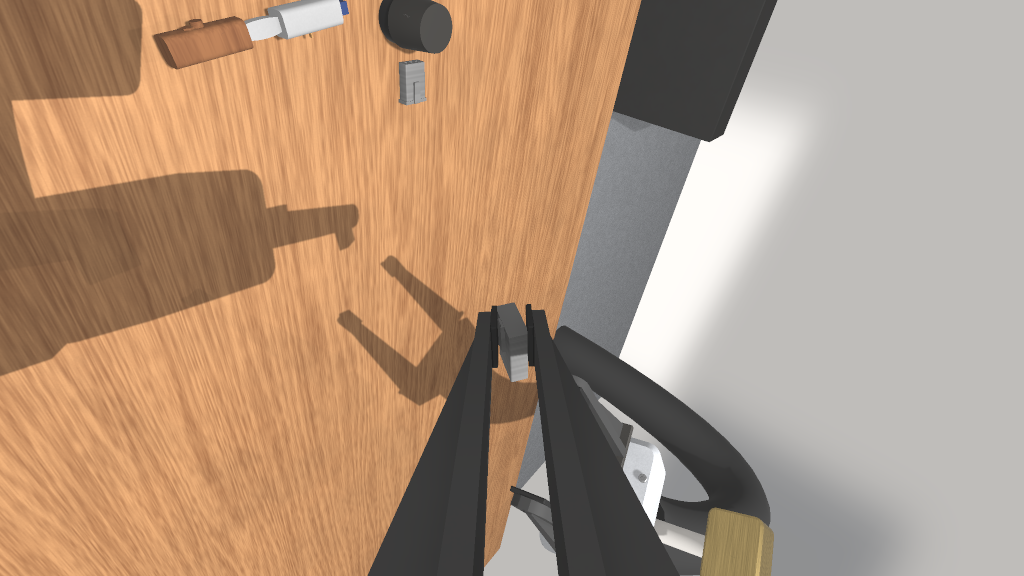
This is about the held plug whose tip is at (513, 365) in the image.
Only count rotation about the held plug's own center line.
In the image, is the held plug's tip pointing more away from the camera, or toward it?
away
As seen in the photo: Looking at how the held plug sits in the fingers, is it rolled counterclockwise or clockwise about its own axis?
counterclockwise
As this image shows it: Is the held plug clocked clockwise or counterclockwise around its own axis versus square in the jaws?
counterclockwise
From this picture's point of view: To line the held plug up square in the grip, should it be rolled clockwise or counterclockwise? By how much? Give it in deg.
clockwise, 16 degrees
